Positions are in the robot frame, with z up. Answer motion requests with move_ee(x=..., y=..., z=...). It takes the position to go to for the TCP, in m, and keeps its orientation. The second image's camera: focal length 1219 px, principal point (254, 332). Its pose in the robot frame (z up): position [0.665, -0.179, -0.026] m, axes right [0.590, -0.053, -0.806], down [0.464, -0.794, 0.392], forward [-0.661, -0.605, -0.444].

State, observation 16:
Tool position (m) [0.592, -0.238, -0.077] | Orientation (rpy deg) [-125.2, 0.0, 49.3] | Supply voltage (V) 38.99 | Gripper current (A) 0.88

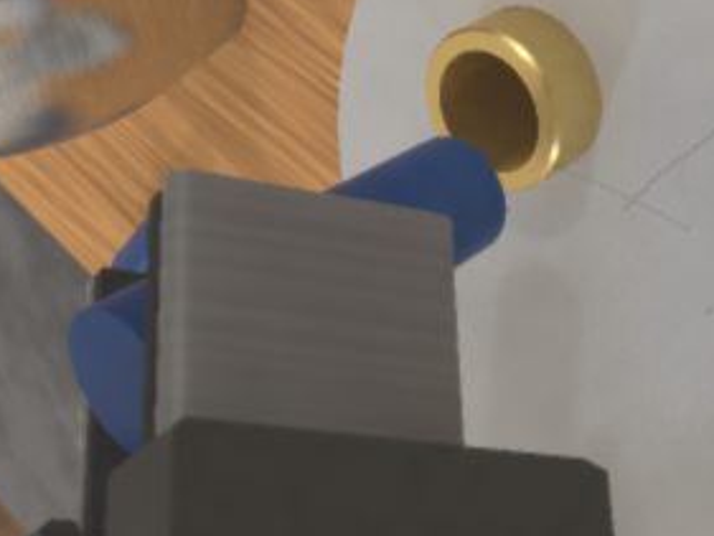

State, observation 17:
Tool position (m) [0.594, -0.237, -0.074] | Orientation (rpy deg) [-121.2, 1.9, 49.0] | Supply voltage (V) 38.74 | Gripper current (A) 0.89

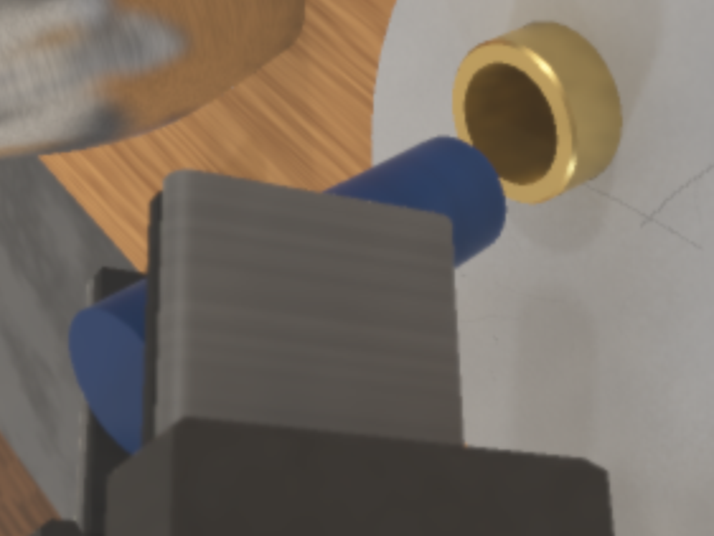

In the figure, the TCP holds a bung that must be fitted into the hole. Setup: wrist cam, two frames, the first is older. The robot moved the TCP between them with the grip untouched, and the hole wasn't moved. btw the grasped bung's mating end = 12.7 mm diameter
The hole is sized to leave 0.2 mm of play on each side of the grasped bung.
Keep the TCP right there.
move_ee(x=0.594, y=-0.237, z=-0.074)
